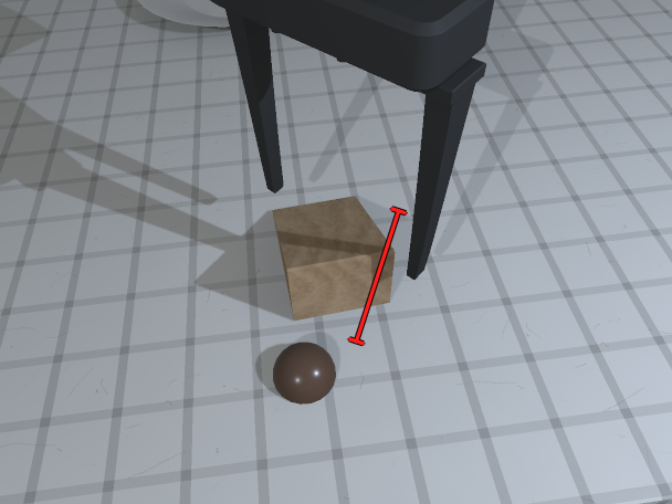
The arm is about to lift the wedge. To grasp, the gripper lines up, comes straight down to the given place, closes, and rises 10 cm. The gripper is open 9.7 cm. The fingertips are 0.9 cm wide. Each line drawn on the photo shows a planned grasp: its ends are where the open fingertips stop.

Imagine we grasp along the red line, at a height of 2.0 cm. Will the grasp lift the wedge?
No
